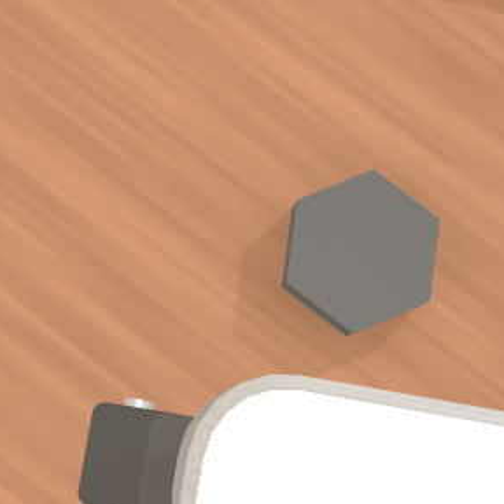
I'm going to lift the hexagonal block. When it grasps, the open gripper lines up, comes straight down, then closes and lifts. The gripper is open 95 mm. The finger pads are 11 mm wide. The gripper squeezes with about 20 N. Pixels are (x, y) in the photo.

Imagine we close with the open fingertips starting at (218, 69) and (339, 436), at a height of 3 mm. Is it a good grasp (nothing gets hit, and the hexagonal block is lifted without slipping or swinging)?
No.
